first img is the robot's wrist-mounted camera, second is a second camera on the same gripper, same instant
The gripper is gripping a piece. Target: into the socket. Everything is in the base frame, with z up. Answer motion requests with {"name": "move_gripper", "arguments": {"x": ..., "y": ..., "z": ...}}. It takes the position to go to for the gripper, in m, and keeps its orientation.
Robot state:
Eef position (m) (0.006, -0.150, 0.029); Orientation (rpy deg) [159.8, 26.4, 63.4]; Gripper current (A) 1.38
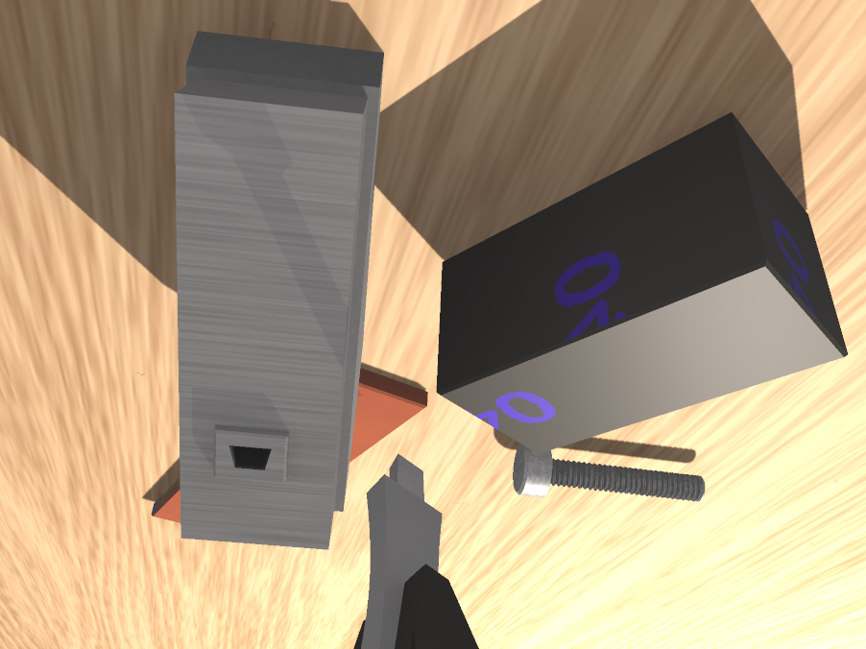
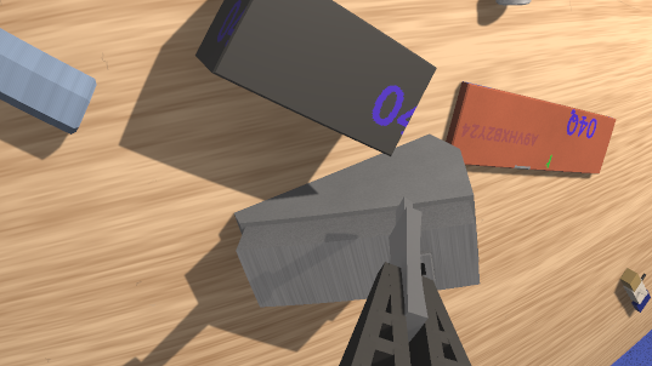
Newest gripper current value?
1.38 A

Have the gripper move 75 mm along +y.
{"name": "move_gripper", "arguments": {"x": 0.006, "y": -0.075, "z": 0.029}}
